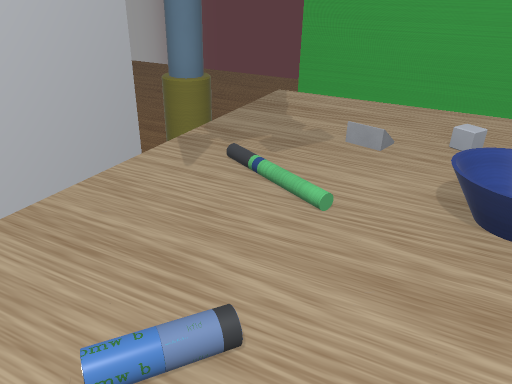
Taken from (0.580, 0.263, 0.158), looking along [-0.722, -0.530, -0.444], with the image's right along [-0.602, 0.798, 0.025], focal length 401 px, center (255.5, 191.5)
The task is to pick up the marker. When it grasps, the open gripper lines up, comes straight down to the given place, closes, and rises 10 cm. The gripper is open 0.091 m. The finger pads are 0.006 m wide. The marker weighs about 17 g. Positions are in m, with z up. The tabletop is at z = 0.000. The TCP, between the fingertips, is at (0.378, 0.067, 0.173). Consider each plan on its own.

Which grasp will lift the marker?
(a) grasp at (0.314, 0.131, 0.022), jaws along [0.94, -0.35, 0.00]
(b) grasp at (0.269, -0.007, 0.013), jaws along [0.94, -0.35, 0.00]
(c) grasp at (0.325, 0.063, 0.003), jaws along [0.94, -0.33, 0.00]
(c)
